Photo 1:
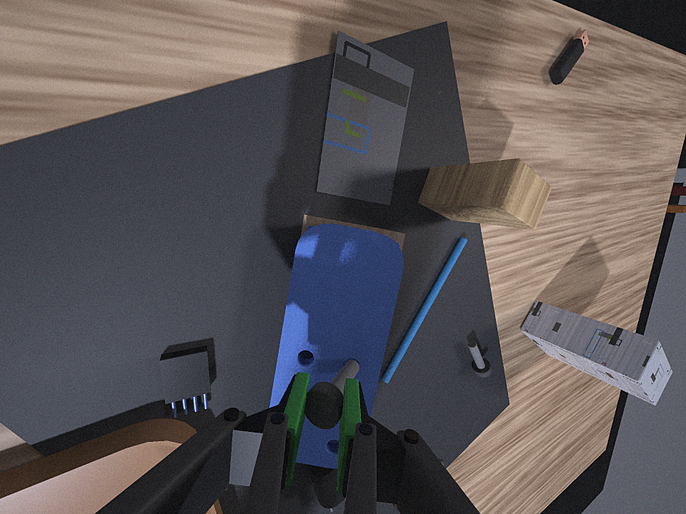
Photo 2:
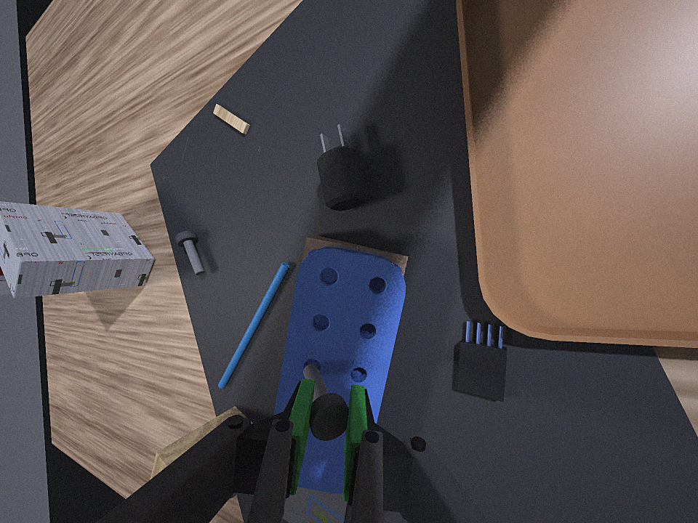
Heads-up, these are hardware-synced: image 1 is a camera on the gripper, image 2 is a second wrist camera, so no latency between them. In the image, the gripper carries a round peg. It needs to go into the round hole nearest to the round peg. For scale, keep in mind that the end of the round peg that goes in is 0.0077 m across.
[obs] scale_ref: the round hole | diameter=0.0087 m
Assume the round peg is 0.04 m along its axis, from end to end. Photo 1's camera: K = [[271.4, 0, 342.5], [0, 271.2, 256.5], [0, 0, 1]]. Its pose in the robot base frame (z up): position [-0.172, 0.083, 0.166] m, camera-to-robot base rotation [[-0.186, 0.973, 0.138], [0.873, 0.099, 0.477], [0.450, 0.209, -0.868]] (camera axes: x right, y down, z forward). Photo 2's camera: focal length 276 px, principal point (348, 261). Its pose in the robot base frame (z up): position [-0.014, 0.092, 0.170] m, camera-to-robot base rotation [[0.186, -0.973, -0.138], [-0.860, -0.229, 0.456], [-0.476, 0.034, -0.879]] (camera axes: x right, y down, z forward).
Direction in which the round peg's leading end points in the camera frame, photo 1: [0.38, -0.09, 0.92]
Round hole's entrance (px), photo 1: (350, 366)
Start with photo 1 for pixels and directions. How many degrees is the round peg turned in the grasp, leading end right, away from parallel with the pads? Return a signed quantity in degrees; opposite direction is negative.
21
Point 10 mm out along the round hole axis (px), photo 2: (309, 377)
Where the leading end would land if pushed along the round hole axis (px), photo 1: (353, 364)
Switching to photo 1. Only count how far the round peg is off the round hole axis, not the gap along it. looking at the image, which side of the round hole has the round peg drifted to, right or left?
right
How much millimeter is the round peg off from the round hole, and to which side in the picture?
1 mm to the right
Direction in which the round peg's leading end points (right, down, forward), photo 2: [-0.35, -0.17, 0.92]
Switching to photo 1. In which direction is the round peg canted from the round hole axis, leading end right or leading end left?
Right
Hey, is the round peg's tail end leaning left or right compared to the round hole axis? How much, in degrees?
21° left
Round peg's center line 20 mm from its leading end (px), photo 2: (319, 393)
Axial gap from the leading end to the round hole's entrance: 1 mm
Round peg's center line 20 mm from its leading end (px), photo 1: (338, 385)
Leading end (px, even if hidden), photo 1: (353, 366)
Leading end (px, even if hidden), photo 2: (310, 370)
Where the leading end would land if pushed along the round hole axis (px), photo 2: (310, 369)
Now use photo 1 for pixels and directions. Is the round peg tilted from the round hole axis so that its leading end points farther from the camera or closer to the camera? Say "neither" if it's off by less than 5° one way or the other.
neither
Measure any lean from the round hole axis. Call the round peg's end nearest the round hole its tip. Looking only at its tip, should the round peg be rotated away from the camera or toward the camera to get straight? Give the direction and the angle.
Toward the camera, 3°
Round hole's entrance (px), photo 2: (312, 367)
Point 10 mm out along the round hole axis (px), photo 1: (351, 377)
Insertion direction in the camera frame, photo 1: [0.01, -0.14, 0.99]
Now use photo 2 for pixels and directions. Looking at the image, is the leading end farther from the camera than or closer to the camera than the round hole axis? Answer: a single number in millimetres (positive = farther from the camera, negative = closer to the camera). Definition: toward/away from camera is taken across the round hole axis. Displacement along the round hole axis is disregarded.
1
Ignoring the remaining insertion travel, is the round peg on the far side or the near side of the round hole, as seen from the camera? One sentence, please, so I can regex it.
It is on the far side.
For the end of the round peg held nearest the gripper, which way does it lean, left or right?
right
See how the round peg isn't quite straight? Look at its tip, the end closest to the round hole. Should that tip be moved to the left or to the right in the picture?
Right
